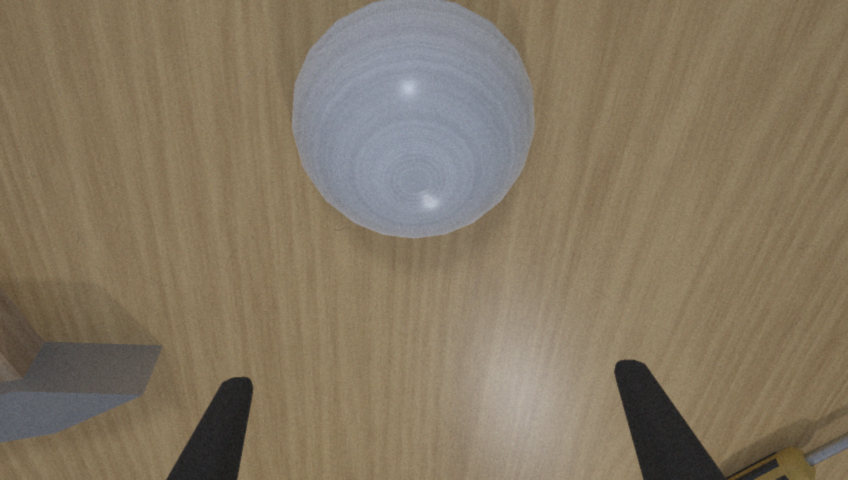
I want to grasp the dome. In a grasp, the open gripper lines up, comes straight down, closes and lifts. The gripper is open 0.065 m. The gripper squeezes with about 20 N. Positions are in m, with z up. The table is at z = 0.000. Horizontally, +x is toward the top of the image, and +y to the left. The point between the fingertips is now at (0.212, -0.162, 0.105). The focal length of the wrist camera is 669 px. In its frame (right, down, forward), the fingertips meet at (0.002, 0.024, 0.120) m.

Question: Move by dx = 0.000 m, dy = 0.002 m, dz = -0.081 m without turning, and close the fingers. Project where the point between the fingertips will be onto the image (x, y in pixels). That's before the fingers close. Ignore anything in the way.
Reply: (416, 152)

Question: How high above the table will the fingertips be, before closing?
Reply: 0.024 m

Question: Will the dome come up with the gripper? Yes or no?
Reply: No
